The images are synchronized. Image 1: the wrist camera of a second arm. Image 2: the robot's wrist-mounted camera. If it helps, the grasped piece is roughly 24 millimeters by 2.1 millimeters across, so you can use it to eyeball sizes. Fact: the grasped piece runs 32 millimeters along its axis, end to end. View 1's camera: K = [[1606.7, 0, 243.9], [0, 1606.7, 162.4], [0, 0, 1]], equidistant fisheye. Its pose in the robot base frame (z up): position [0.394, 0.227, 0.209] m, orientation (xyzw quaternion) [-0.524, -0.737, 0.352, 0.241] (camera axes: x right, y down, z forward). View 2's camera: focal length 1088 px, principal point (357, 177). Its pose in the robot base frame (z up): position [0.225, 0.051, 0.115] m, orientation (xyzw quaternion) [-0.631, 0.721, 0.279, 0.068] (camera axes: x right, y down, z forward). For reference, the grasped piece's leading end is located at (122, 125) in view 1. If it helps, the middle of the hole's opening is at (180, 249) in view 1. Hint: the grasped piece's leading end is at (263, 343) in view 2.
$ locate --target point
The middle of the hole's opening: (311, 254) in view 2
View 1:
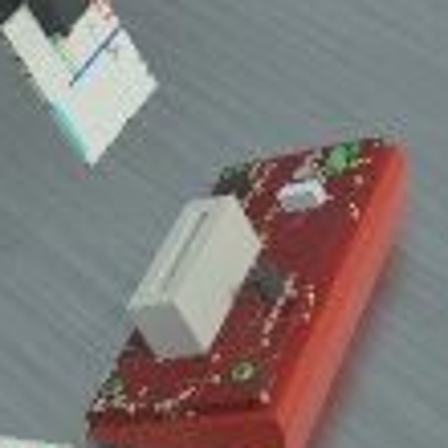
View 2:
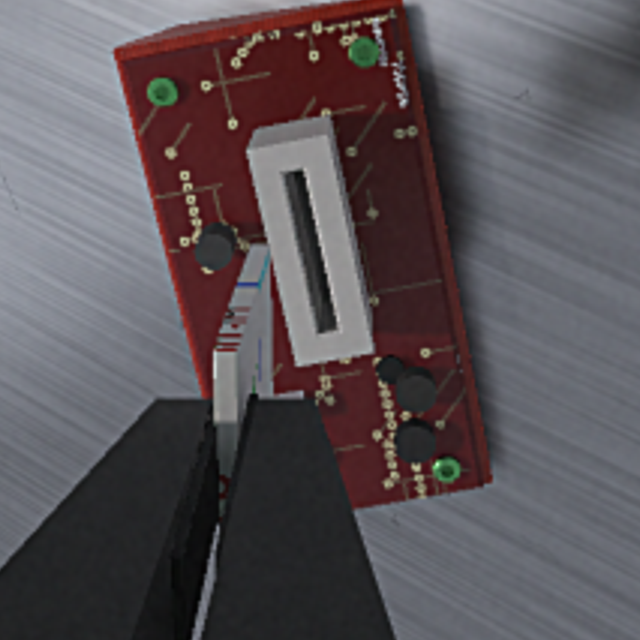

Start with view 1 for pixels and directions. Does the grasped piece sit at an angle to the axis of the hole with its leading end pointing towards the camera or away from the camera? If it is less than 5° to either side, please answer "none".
none

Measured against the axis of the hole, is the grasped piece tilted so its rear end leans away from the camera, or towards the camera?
towards

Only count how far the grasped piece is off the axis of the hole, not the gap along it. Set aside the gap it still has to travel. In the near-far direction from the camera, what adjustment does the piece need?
Move it farther from the camera.

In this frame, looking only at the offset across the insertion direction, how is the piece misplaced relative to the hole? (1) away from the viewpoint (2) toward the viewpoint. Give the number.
2

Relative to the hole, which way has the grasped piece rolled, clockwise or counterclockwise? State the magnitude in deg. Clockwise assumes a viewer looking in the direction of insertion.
clockwise, 11°

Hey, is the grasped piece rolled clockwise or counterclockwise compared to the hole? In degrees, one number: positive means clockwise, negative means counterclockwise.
11
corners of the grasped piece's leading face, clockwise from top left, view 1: (150, 86), (158, 85), (92, 166), (85, 166)
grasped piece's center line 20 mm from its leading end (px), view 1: (69, 42)
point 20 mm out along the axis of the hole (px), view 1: (133, 172)
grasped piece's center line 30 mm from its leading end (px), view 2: (231, 468)
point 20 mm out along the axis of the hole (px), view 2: (305, 306)
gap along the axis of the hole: 31 mm
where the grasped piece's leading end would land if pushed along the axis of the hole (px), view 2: (281, 255)
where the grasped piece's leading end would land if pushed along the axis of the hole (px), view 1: (196, 249)

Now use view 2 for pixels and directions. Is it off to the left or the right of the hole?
left

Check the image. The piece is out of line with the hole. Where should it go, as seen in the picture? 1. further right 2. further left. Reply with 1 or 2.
1
